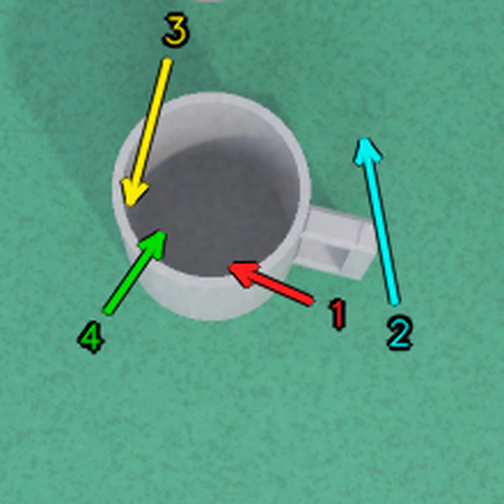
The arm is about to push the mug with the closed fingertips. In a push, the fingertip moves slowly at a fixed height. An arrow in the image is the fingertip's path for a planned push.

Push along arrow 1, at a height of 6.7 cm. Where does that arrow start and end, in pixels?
From [309, 300] to [234, 267]

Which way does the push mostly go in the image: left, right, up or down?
left

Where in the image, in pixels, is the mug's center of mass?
[227, 221]

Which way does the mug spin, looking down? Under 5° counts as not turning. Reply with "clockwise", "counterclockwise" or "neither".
clockwise
